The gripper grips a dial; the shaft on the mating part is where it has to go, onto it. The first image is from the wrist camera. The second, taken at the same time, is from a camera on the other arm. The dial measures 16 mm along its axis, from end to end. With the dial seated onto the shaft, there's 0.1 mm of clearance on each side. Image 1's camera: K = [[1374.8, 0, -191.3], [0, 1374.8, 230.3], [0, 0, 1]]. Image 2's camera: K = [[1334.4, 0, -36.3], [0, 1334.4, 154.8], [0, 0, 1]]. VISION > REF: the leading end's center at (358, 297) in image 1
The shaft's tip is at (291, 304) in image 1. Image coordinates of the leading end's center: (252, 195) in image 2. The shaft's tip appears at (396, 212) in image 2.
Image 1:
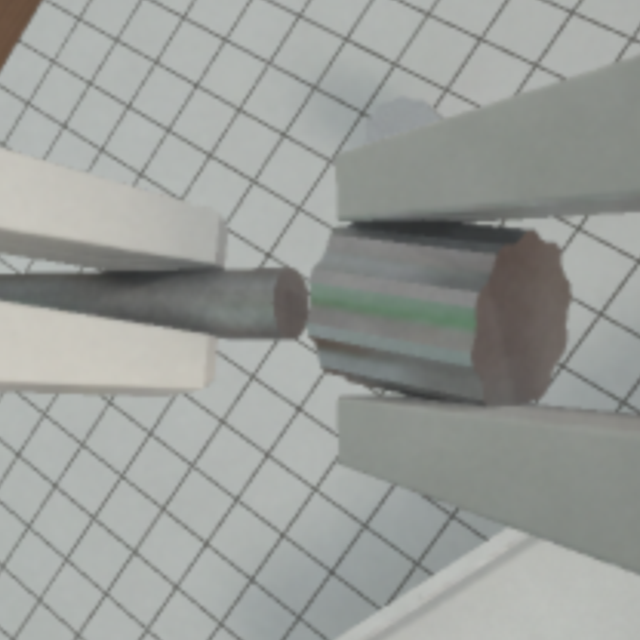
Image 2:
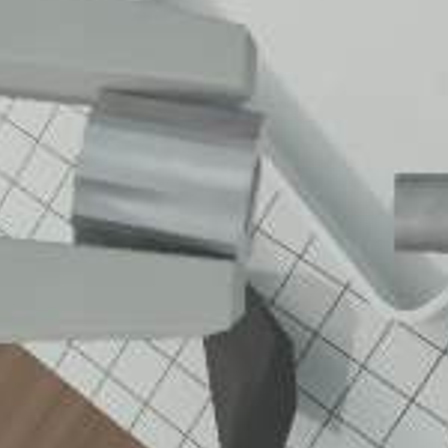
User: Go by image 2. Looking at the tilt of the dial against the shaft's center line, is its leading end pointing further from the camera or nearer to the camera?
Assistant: further

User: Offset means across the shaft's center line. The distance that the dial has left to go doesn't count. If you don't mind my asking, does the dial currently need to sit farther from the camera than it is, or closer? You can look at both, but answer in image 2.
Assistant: farther

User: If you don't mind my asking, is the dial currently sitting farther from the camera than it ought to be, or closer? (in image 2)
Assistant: closer

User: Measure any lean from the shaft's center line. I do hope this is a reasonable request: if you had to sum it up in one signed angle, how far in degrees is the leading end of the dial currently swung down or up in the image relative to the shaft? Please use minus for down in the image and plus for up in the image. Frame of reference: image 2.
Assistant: -10°

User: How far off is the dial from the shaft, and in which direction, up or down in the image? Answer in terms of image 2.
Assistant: 2 mm up
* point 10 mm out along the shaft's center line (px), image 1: (382, 304)
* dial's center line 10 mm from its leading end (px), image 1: (457, 313)
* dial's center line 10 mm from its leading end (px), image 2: (150, 177)
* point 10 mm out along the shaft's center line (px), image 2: (294, 211)
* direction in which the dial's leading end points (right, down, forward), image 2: [0.94, 0.17, -0.28]
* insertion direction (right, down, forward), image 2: [0.93, 0.00, -0.37]
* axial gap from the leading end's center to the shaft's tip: 13 mm
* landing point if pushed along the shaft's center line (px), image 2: (388, 196)
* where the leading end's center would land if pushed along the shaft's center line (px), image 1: (240, 298)
